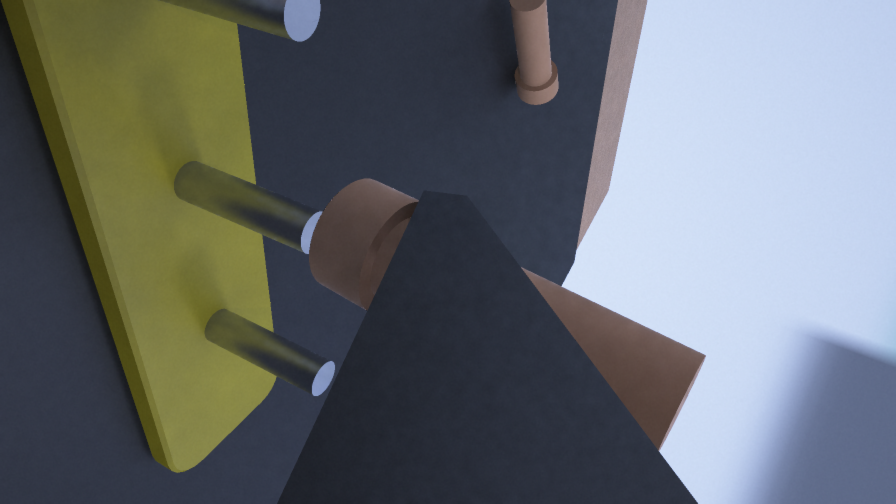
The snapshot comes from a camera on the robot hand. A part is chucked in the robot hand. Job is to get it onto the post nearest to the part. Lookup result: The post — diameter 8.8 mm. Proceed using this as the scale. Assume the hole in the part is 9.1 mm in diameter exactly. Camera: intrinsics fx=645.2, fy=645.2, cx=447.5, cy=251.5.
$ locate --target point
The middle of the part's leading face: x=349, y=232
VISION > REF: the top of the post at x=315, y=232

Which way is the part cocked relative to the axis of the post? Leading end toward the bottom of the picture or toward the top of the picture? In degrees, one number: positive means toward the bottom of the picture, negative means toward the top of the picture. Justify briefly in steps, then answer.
Leading end at x=349, y=232
50 mm back along its center line: x=614, y=369
If it were straight, that would be at x=628, y=346
The difference has a component of 26.9 px toward the bottom of the picture
At about 6.91 px/mm, that's 26.9 / 6.91 = 3.9 mm
Its rear end leans asin(3.9 / 50) = 4° that way, so its leading end points toward the top of the picture
=> -4
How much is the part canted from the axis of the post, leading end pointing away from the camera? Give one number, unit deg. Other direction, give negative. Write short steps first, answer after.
If it were straight, the part would be seen about 62° from end-on
It's seen about 57° from end-on
Its rear end leans 62 - 57 = 5° nearer to the camera, so its leading end points further from the camera
=> 5
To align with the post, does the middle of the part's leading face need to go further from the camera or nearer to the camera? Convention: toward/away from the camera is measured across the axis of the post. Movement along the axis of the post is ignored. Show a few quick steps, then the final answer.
Leading end at x=349, y=232, post at x=315, y=232
Gap along the axis ≈ 11.9 mm
Pushed straight on, it lands at x=295, y=210
Its miss has a component of 26.8 px nearer to the camera
Scale that way ≈ 2.92 px/mm
Offset = 26.8 / 2.92 = 9.2 mm
=> further
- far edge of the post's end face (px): x=326, y=237
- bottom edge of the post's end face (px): x=306, y=253
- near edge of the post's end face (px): x=303, y=228
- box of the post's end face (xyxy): [300, 211, 329, 254]
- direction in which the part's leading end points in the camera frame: [-0.81, -0.40, 0.42]
